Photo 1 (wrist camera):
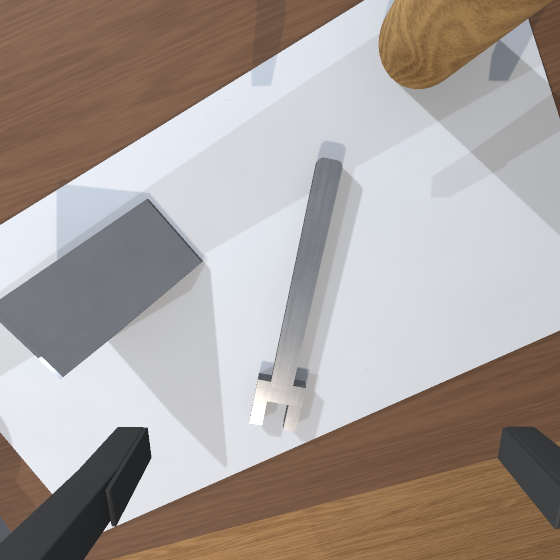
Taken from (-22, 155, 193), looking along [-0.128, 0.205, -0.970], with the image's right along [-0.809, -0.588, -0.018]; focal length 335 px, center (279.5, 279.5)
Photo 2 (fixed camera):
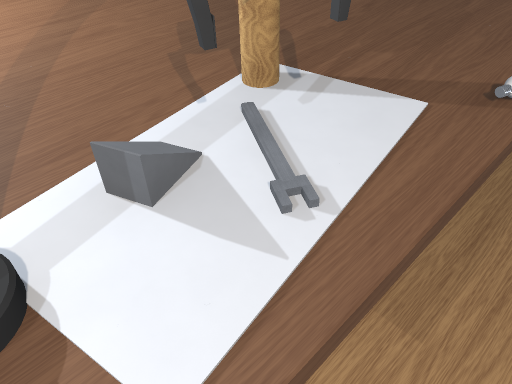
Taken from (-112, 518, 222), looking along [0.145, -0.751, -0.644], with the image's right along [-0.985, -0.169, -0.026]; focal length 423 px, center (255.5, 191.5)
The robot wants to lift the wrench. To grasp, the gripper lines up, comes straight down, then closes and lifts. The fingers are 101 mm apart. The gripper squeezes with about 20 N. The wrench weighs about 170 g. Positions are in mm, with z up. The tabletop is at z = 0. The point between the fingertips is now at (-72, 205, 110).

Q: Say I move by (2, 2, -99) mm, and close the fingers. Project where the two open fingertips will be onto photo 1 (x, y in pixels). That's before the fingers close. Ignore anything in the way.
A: (212, 322) and (387, 321)

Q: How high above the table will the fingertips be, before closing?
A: 12 mm

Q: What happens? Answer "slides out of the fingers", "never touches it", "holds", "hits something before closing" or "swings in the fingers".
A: never touches it
